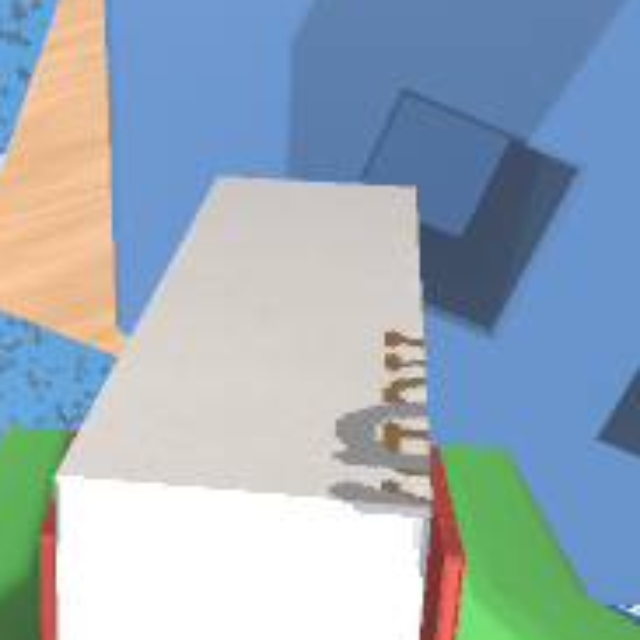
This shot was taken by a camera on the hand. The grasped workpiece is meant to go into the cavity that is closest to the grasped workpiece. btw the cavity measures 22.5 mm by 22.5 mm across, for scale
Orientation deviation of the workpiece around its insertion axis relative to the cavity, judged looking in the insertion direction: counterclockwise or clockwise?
counterclockwise
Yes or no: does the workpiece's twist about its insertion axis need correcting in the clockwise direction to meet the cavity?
Yes
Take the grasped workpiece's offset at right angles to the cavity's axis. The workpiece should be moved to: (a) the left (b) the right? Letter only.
b
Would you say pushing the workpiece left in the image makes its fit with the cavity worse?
Yes
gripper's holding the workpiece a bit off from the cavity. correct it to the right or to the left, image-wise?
to the right
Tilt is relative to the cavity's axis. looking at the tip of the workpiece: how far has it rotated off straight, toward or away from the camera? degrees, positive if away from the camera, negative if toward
+2°
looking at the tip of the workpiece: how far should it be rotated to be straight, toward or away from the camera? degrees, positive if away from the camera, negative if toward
-2°
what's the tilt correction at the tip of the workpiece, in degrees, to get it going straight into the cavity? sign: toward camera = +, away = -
+2°
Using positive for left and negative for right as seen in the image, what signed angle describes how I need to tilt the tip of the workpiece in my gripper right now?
3°
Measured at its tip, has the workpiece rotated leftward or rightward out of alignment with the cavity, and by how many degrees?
Rightward, 3°
